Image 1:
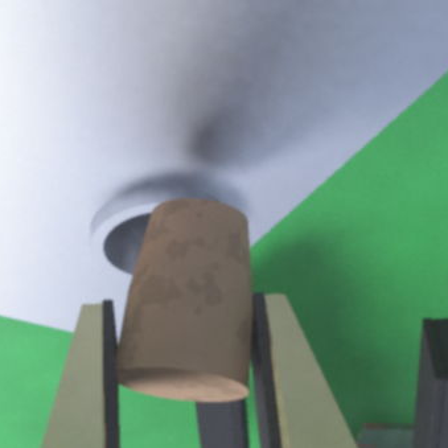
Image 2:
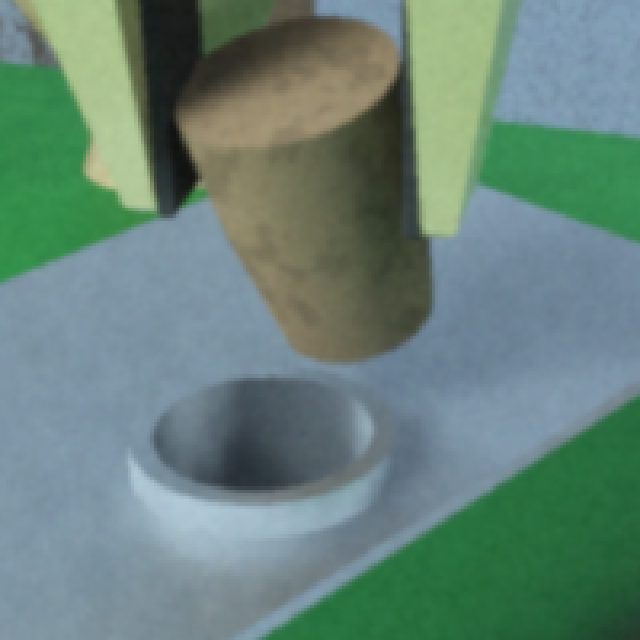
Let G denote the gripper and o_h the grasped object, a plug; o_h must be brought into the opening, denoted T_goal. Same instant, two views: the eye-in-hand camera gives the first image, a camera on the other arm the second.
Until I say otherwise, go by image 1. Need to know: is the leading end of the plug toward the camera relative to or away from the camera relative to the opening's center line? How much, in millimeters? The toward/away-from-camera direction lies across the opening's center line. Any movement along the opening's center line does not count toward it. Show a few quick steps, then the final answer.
Image 1: leading end at (199, 218), opening at (161, 246)
Image 2: leading end at (358, 311), opening at (263, 431)
Let g be the gap along the axis, d the offset away from image 1's camera, and s the offset to the right in image 1
s ≈ 6.0 mm
In image 1 it looks -3.6 mm out along the axis: 0.82 g + 0.57 d - 0.01 s = -3.6
In image 2 it looks 10.2 mm out along the axis: 0.85 g - 0.51 d - 0.13 s = 10.2
Solving: g = 4.9 mm, d = -13.3 mm
=> Toward, 13.3 mm
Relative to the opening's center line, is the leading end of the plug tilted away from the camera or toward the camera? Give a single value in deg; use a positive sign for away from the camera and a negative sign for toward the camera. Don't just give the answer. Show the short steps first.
If it were straight, the plug would be seen about 54° from end-on
It's seen about 67° from end-on
Its tail end leans 67 - 54 = 13° away from the camera, so its leading end points toward the camera
=> -13
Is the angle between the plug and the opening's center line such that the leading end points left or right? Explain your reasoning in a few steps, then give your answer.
Leading end at (199, 218)
20 mm back along its center line: (184, 353)
If it were straight, that would be at (210, 341)
The difference has a component of 26.5 px left
At about 7.42 px/mm, that's 26.5 / 7.42 = 3.6 mm
Its tail end leans asin(3.6 / 20) = 10° that way, so its leading end points right
=> Right
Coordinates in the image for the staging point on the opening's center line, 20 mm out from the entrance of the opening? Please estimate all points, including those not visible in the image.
(168, 358)
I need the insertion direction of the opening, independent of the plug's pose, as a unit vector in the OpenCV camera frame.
[-0.04, -0.88, 0.47]
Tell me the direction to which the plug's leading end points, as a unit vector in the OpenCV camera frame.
[0.12, -0.96, 0.25]
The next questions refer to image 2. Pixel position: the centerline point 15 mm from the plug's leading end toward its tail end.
(316, 175)
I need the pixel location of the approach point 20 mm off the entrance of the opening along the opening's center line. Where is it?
(249, 216)
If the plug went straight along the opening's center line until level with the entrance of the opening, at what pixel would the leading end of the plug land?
(360, 359)
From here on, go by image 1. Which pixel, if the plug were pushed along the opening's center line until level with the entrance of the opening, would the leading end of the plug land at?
(197, 191)
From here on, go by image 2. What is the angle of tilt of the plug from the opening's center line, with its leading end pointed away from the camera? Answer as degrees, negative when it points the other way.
10
